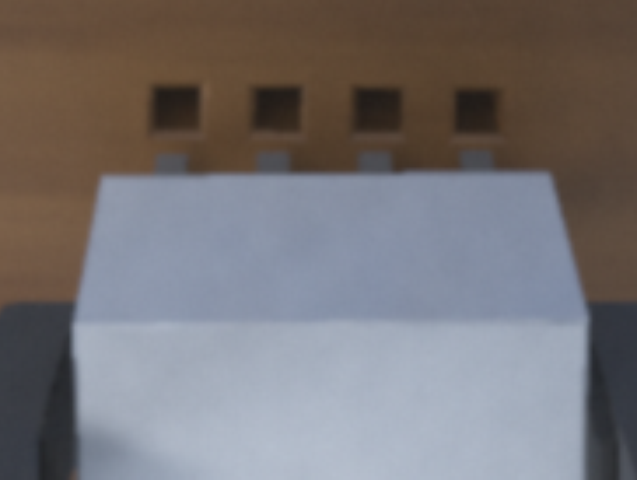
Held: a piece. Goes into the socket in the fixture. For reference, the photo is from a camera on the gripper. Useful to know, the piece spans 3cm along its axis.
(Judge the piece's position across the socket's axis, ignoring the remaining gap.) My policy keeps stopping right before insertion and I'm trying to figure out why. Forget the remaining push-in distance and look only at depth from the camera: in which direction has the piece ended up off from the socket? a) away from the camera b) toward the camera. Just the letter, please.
a
